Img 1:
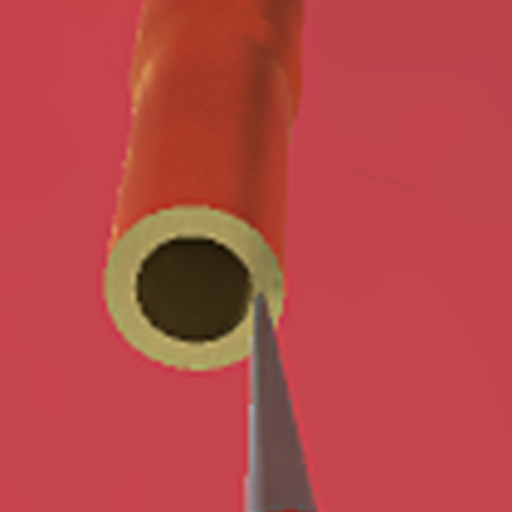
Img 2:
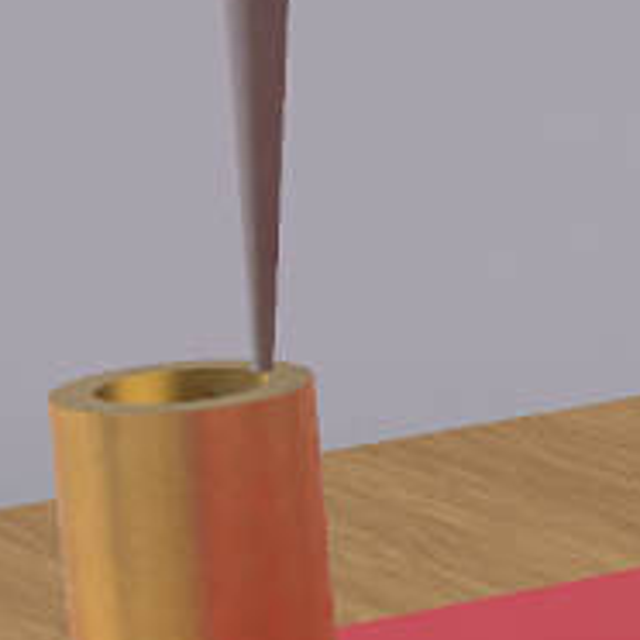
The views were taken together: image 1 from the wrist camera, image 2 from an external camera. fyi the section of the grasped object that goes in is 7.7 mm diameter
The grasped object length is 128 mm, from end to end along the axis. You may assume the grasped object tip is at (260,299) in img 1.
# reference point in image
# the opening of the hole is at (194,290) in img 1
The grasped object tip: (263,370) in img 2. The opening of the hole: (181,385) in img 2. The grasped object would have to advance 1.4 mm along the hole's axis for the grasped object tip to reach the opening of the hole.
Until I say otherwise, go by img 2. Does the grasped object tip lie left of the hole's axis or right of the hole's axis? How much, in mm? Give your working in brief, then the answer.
Leading end at (263,370), hole at (181,385)
Gap along the axis ≈ 1.4 mm
Pushed straight in, it lands at (264,388)
Its miss has a component of 83.1 px right
Scale that way ≈ 13.34 px/mm
Offset = 83.1 / 13.34 = 6.2 mm
Final answer: Right, 6.2 mm
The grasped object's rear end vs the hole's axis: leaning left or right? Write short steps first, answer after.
Leading end at (263,370)
20 mm back along its center line: (257,106)
If it were straight, that would be at (240,105)
The difference has a component of 16.9 px right
At about 13.56 px/mm, that's 16.9 / 13.56 = 1.2 mm
Its rear end leans asin(1.2 / 20) = 3° that way, so its leading end points left
Final answer: Right
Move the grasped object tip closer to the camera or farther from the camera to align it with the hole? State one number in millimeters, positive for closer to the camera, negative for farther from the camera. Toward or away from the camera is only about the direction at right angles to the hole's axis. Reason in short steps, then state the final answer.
Img 2: leading end at (263,370), hole at (181,385)
Img 1: leading end at (260,299), hole at (194,290)
Let g be the gap along the axis, d the offset away from img 2's camera, and s the offset to the right in img 2
s ≈ 6.2 mm
In img 2 it looks 0.6 mm out along the axis: 0.98 g + 0.19 d = 0.6
In img 1 it looks 0.1 mm out along the axis: 0.46 g - 0.7 d - 0.55 s = 0.1
Solving: g = 1.4 mm, d = -4.1 mm
Final answer: -4.1
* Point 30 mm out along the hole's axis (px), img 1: (179,430)
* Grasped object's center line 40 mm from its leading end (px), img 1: (279,495)
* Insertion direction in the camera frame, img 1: [-0.01, -0.64, 0.77]
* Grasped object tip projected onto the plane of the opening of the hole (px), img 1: (260,293)
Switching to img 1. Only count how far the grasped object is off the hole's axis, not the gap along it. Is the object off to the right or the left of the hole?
It's off to the right.
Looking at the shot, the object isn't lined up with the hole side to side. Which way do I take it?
Left
